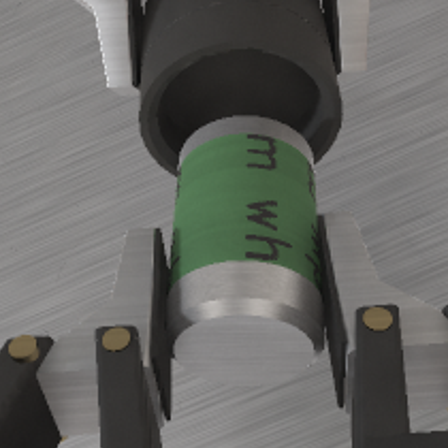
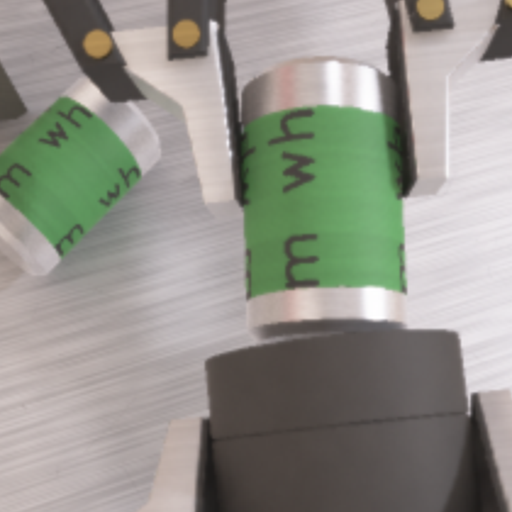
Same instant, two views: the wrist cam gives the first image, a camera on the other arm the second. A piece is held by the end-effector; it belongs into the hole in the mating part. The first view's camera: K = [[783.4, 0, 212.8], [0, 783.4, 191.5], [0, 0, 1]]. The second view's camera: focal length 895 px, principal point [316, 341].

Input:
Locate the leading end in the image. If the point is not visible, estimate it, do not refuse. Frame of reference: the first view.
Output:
[246, 158]
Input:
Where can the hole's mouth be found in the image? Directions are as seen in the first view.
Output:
[241, 123]
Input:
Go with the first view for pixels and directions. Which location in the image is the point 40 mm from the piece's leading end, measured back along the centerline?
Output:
[244, 316]
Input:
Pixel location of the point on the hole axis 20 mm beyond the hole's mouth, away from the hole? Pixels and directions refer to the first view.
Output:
[247, 193]
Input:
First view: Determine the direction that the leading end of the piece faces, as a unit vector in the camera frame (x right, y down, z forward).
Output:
[0.04, -0.75, 0.66]
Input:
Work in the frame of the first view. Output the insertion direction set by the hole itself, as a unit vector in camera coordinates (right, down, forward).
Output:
[-0.04, -0.74, 0.67]
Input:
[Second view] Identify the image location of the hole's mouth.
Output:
[332, 349]
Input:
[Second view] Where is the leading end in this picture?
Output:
[328, 341]
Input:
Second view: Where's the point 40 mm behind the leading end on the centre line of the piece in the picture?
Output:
[320, 125]
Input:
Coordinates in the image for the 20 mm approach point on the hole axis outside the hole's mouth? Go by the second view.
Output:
[319, 234]
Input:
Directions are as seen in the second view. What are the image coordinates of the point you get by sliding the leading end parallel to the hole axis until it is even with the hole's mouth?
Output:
[329, 354]
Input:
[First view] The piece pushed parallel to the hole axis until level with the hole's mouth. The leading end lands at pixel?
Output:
[245, 150]
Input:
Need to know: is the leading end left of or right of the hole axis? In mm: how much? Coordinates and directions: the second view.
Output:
Left, 0.5 mm
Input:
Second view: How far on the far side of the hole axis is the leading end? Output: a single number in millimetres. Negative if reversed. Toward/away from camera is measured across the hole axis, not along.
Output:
+8.1
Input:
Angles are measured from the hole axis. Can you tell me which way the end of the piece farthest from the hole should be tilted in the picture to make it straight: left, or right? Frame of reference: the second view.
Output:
Left
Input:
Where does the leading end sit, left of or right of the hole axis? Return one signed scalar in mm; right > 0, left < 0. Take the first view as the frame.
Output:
+0.4
